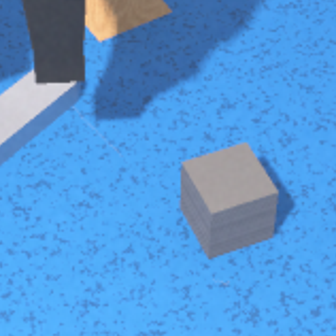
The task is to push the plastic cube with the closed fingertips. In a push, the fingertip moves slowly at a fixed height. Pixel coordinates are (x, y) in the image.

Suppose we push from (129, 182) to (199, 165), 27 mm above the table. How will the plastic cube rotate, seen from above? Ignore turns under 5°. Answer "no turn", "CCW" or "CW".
CW
